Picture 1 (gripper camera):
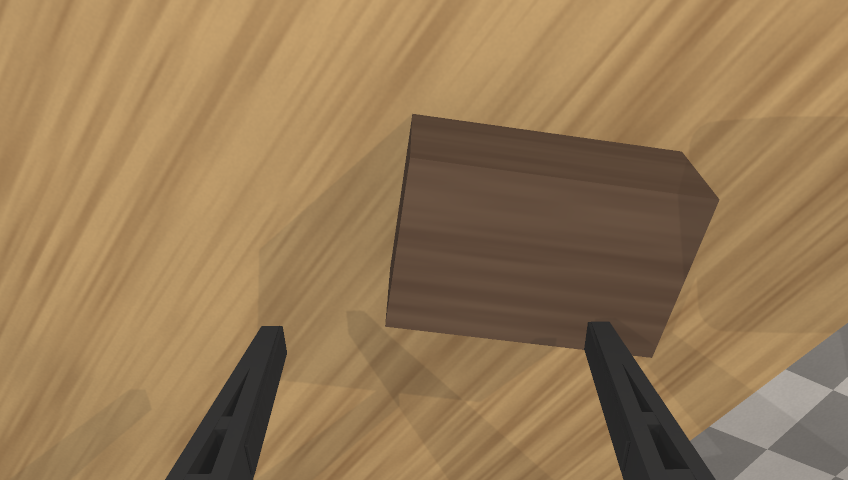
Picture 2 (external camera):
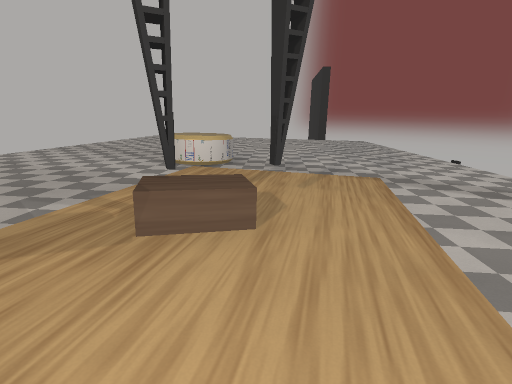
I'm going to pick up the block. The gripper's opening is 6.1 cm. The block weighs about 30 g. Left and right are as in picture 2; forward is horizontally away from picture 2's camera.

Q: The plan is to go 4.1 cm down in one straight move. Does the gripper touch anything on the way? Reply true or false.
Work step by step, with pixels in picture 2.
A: Path of the gripper's tip: (226, 166) to (226, 230)
Height above the table: 2.7 cm to -1.4 cm
After 0.6 cm, a finger hits the block at (173, 177).
Answer: true
